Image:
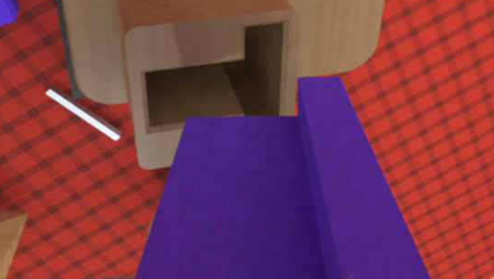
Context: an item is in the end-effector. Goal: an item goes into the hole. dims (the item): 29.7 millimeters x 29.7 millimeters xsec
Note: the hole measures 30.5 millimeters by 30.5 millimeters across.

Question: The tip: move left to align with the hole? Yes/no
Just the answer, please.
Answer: yes
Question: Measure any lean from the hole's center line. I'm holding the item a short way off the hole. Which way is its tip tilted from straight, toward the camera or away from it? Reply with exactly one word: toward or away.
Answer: away
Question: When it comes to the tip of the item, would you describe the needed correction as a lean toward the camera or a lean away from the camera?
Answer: Toward
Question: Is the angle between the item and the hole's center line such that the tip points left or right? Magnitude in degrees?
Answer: 10 degrees right
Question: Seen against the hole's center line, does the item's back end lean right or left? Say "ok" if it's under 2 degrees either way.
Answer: left
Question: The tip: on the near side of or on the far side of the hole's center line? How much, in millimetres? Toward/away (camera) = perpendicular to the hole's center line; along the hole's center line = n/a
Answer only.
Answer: 4 mm to the far side
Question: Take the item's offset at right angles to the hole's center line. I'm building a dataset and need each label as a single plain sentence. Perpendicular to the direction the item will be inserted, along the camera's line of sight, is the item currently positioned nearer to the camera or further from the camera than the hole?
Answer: It is positioned further from the camera.
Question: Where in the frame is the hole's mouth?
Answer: (216, 93)
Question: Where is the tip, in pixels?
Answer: (262, 146)
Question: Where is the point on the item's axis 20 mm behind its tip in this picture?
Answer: (263, 194)
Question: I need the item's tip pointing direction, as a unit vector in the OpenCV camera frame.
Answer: [0.05, -0.27, 0.96]
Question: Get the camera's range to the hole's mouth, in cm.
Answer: 13.0 cm
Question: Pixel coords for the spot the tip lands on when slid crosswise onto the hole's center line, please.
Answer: (235, 140)
